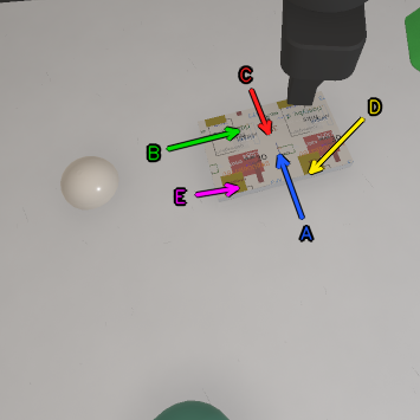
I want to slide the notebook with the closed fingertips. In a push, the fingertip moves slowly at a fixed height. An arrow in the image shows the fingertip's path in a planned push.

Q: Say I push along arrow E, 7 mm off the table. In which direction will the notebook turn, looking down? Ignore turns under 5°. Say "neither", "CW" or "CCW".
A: CCW
